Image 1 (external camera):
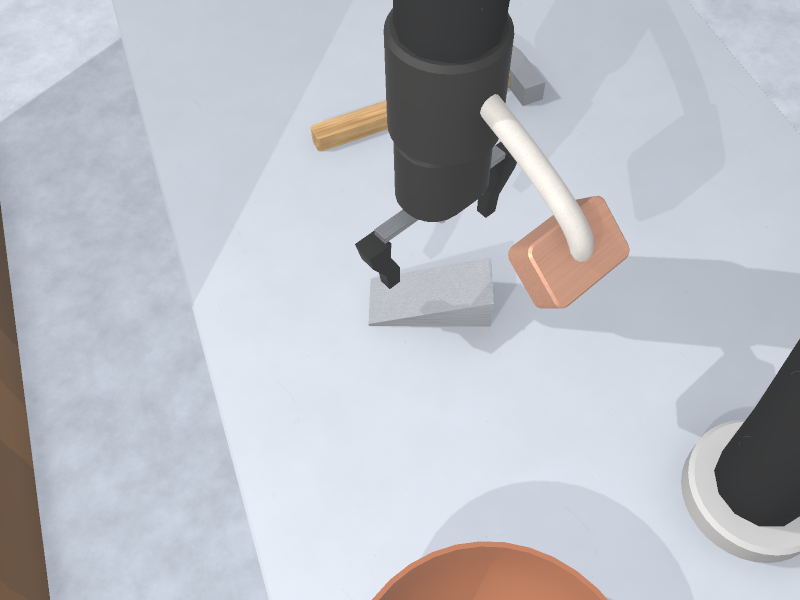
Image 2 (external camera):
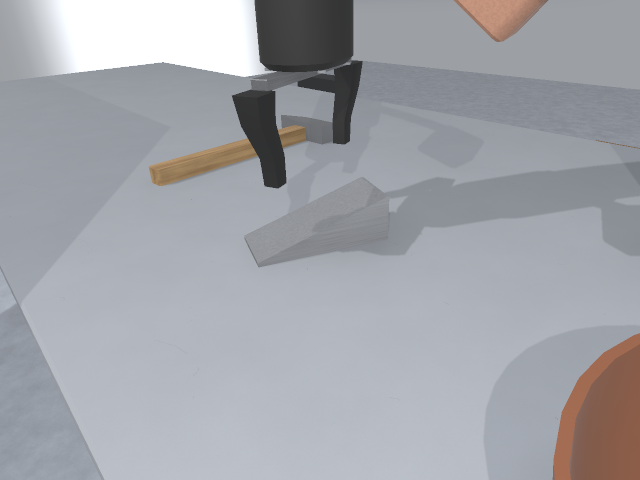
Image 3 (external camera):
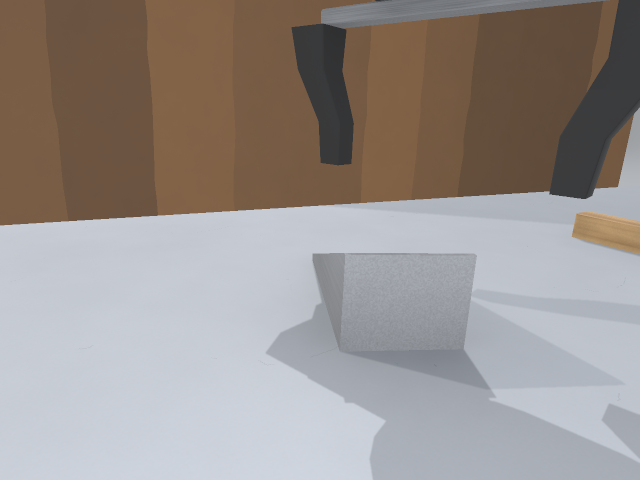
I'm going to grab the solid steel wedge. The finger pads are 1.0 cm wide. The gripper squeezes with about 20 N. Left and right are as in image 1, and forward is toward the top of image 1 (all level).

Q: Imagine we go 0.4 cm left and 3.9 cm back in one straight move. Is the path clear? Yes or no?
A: Yes
